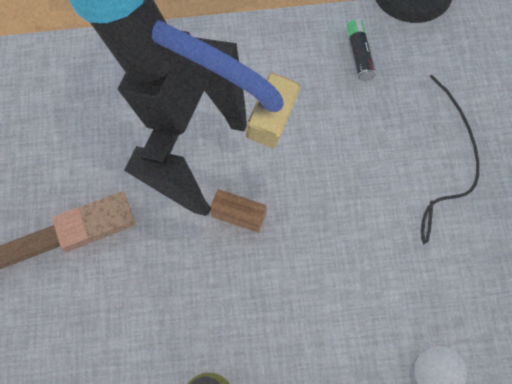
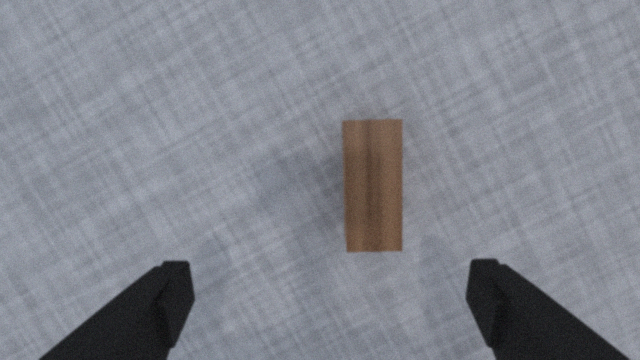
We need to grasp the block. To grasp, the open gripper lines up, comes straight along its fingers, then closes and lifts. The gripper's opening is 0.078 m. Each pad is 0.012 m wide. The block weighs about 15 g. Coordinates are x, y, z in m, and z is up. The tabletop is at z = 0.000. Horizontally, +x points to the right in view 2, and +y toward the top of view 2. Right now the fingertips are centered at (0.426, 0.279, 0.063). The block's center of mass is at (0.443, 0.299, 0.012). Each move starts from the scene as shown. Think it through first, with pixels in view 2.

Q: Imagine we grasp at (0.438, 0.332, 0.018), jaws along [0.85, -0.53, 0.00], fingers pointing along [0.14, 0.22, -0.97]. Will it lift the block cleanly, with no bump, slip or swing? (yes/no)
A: Open fingertips: (271, 39) and (449, 154)
Their height above the table: 0.018 m
Way in: clear.
The fingers overlap it by 0.008 m from their tips.
They meet a corner or a slope.
That's too steep for friction to hold.
Answer: no

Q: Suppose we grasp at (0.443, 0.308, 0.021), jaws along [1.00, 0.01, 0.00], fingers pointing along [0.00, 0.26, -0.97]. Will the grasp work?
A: Open fingertips: (268, 162) and (480, 160)
Their height above the table: 0.021 m
Way in: clear.
The fingers overlap it by 0.005 m from their tips.
Width at the pads: 0.020 m
Once gripped, the pads press on it head-on.
Weight: about 15 g
Center of mass: (370, 182)
The pads can hold that.
Answer: Yes.

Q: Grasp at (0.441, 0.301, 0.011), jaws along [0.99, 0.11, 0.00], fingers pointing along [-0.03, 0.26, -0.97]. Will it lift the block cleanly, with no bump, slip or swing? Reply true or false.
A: Open fingertips: (267, 187) and (464, 165)
Their height above the table: 0.011 m
Way in: clear.
The fingers overlap it by 0.016 m from their tips.
Width at the pads: 0.021 m
Once gripped, the pads press on it head-on.
Weight: about 15 g
Center of mass: (370, 182)
The pads can hold that.
Answer: true

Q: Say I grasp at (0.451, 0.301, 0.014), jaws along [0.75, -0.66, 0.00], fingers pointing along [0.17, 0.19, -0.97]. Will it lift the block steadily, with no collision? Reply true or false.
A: Open fingertips: (318, 110) and (465, 242)
Their height above the table: 0.014 m
Way in: clear.
The fingers overlap it by 0.013 m from their tips.
Width at the pads: 0.036 m
Once gripped, the pads press on it head-on.
Weight: about 15 g
Center of mass: (370, 182)
The pads can hold that.
Answer: true

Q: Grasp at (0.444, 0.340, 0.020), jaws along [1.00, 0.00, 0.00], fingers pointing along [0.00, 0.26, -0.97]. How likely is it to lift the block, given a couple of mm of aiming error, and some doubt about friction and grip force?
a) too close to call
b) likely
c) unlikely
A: Open fingertips: (271, 75) and (487, 74)
Their height above the table: 0.020 m
Way in: clear.
Between the pads: nothing. They close 0.008 m to the side of it.
Answer: c

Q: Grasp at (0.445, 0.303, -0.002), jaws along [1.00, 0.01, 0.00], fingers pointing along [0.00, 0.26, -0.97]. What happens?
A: Open fingertips: (280, 168) and (464, 167)
Their height above the table: -0.002 m
Way in: a finger hits the table at (468, 185).
Answer: A finger hits the table on the way in.
